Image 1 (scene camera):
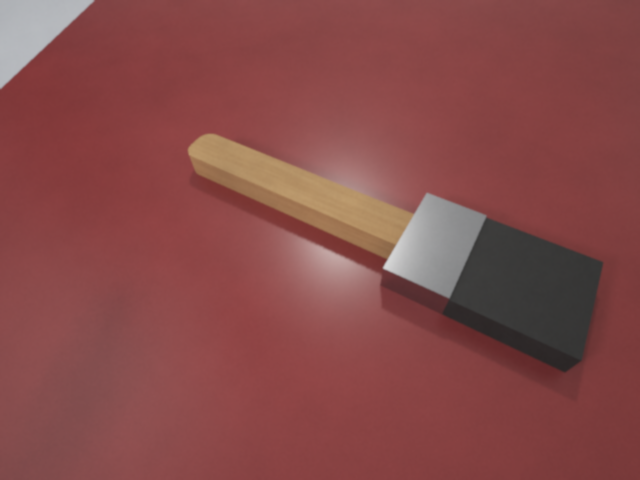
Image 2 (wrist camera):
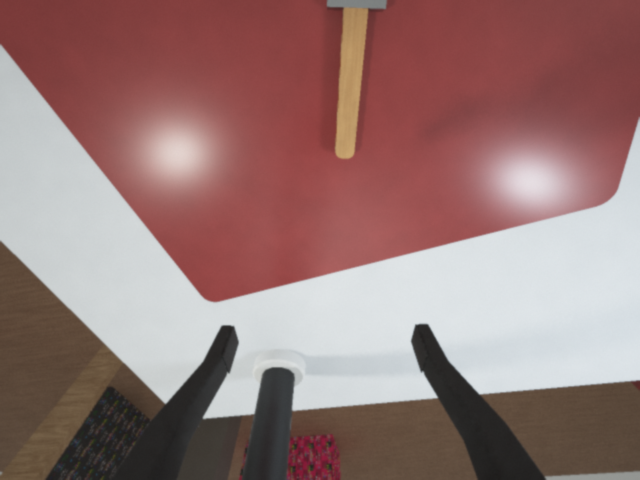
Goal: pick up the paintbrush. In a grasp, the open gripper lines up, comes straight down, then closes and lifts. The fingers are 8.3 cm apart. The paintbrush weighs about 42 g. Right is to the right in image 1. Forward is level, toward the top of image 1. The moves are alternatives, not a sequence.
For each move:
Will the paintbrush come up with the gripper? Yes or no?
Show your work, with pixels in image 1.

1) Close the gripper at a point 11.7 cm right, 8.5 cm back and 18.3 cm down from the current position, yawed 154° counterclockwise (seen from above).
Open fingertips: (332, 275) and (478, 180)
Their height above the table: 0.9 cm
Way in: clear.
The fingers overlap it by 0.4 cm from their tips.
Width at the pads: 3.8 cm
Once gripped, the pads press on it about 20° from head-on.
Weight: about 42 g
Center of mass: (398, 235), 0.7 cm horizontally from the middle of where it's gripped
The pads can hold that.
Answer: Yes

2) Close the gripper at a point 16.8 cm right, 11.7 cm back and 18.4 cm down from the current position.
Open fingertips: (534, 391) and (573, 214)
Their height above the table: 0.7 cm
Way in: clear.
The fingers overlap it by 0.5 cm from their tips.
Width at the pads: 4.3 cm
Once gripped, the pads press on it head-on.
Weight: about 42 g
Center of mass: (398, 235), 6.2 cm horizontally from the middle of where it's gripped
The pads can hold that.
Answer: Yes

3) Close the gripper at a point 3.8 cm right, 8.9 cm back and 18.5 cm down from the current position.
Open fingertips: (155, 317) and (273, 174)
Their height above the table: 0.7 cm
Way in: a finger hits the paintbrush at (284, 170).
Answer: No

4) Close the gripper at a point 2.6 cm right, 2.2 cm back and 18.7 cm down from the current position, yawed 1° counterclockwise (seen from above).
Open fingertips: (168, 189) and (260, 93)
Their height above the table: 0.5 cm
Way in: clear.
The fingers overlap it by 0.7 cm from their tips.
Width at the pads: 1.7 cm
Once gripped, the pads press on it about 5° from head-on.
Weight: about 42 g
Center of mass: (398, 235), 10.6 cm horizontally from the middle of where it's gripped
The pads can hold that.
Answer: Yes

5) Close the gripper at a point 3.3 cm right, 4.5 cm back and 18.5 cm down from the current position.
Open fingertips: (169, 224) and (269, 116)
Their height above the table: 0.6 cm
Way in: clear.
The fingers overlap it by 0.6 cm from their tips.
Width at the pads: 1.7 cm
Once gripped, the pads press on it head-on.
Weight: about 42 g
Center of mass: (398, 235), 9.1 cm horizontally from the middle of where it's gripped
The pads can hold that.
Answer: Yes
